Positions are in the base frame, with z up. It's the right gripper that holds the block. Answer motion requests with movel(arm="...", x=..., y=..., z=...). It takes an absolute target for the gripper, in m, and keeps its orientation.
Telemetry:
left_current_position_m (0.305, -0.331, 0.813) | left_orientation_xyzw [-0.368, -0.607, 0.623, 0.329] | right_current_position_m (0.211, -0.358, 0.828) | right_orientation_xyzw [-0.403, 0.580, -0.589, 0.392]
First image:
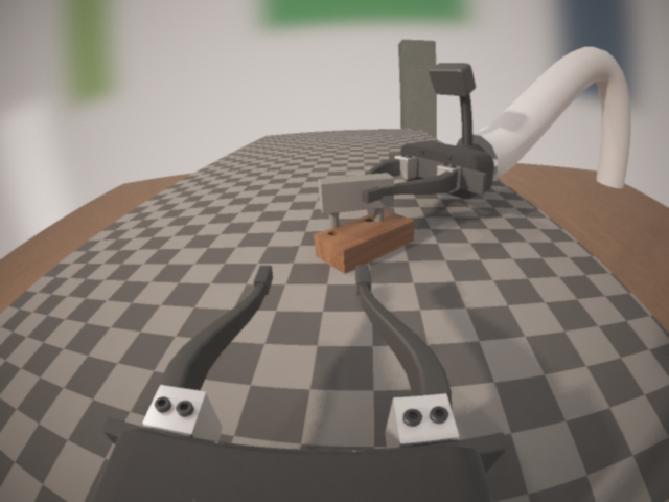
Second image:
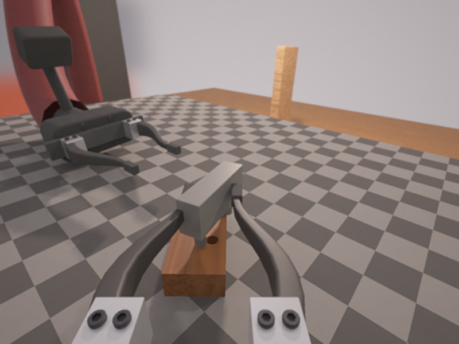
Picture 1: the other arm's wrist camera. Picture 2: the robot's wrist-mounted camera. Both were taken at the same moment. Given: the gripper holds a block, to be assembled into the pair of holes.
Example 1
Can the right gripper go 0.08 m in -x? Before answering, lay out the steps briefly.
Now at (0.211, -0.358, 0.828)
Move by (-0.080, 0.000, 0.000)
x: 0.211 - 0.080 = 0.131
y: -0.358 + 0.000 = -0.358
z: 0.828 + 0.000 = 0.828
Final answer: movel(arm="right", x=0.131, y=-0.358, z=0.828)
